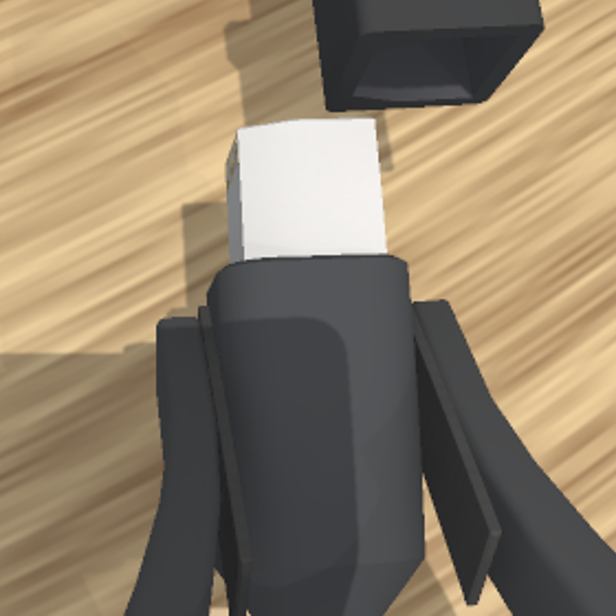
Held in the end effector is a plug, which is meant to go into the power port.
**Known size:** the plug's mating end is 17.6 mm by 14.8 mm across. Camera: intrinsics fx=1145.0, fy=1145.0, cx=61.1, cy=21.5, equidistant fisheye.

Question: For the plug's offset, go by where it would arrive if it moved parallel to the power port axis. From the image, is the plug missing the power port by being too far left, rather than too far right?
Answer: Yes
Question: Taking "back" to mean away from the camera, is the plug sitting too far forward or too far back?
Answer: too far back
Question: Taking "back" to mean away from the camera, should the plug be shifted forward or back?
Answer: forward
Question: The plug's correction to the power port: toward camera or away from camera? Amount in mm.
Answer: Toward camera, 6 mm.
